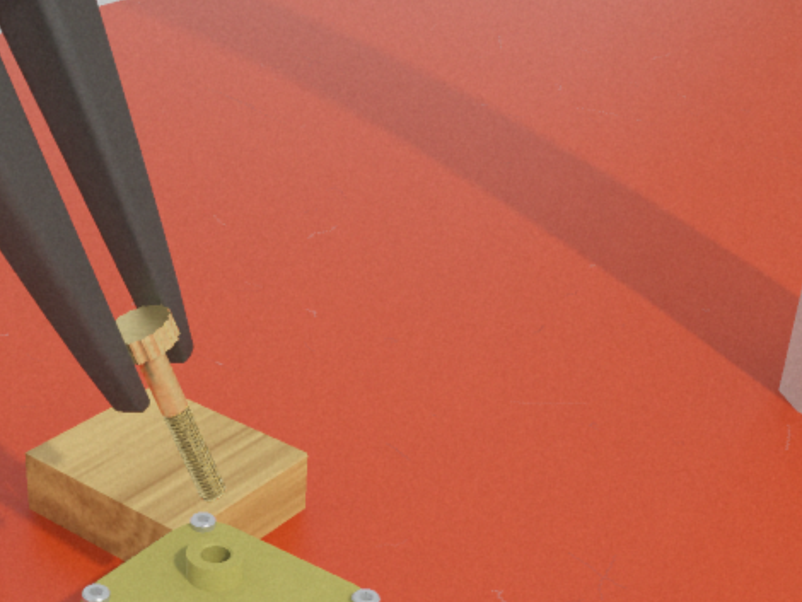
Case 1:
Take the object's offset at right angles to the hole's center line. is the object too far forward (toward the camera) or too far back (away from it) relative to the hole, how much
too far back, 4 mm

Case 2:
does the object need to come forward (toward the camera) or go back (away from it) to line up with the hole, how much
forward, 4 mm

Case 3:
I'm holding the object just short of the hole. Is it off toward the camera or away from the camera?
It's off away from the camera.

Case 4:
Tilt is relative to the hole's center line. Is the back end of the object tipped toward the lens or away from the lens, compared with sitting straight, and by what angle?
Toward the lens, 2°

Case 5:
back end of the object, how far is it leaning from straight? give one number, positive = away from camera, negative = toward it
-2°

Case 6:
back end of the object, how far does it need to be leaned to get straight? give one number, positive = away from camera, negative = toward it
+2°

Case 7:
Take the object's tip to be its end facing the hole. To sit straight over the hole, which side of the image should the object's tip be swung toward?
Left

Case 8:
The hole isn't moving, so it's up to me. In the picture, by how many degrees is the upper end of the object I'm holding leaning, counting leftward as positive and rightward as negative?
21°
